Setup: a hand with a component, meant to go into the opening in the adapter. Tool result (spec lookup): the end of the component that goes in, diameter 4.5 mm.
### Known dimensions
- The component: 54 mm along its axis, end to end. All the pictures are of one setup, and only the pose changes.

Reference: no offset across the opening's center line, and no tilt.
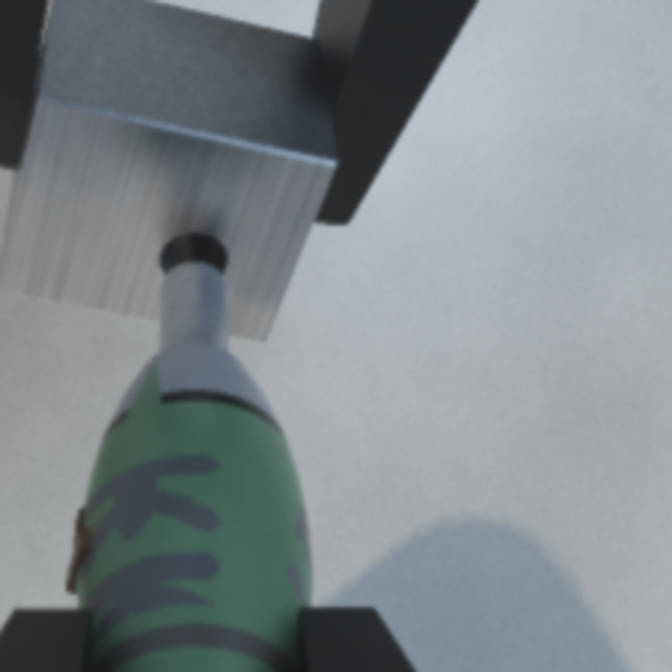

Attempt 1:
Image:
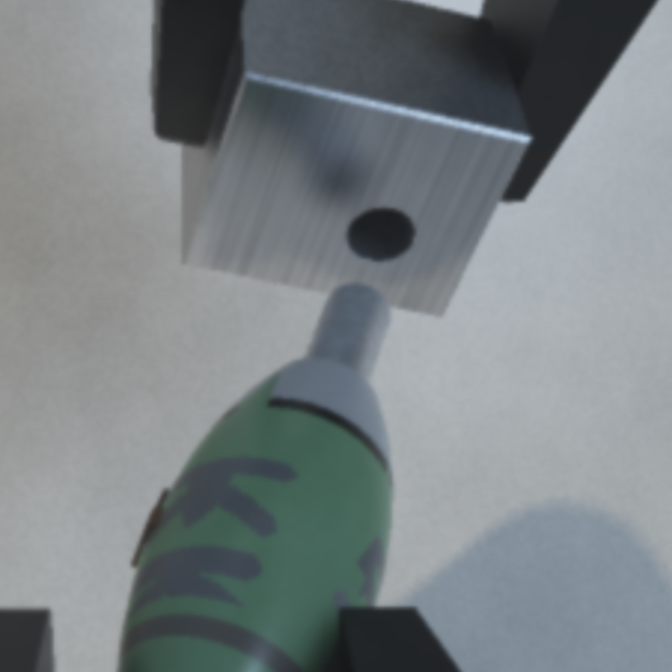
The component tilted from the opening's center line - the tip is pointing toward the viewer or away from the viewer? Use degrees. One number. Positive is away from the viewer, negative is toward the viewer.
5

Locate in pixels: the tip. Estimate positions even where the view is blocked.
(359, 308)

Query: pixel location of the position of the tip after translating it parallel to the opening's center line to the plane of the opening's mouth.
(350, 244)

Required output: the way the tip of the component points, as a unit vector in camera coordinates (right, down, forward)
[0.32, -0.57, 0.76]
